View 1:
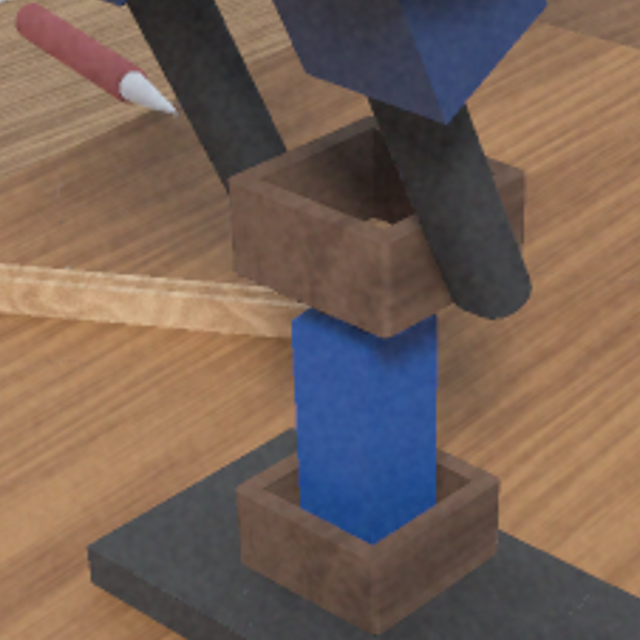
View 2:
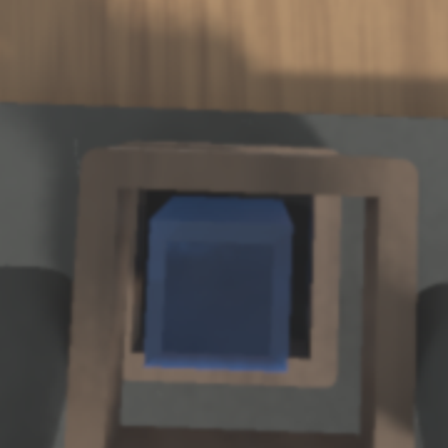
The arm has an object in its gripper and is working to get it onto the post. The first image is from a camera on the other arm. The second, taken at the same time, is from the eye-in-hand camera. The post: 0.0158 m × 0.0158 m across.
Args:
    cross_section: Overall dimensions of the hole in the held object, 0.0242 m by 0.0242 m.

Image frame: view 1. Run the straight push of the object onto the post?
Yes. It's lined up and straight, so push it straight on.
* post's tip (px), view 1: (363, 306)
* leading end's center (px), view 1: (378, 268)
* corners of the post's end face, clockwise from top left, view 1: (309, 308), (361, 280), (418, 304), (366, 333)
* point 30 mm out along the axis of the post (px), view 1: (359, 117)
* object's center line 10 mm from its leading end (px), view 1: (378, 205)
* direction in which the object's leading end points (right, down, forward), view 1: [0.00, 0.77, 0.63]
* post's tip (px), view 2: (218, 298)
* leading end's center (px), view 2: (244, 305)
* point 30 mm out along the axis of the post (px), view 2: (208, 350)
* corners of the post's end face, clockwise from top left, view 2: (166, 240), (273, 244), (270, 356), (161, 352)
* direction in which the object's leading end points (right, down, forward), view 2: [0.00, 0.16, 0.99]
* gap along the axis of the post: 7.2 mm
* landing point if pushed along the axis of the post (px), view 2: (244, 295)
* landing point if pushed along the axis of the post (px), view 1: (379, 311)
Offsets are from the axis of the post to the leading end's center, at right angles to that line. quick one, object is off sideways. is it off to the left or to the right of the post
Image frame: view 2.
to the right
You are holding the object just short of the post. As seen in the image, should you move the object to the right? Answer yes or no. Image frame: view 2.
No
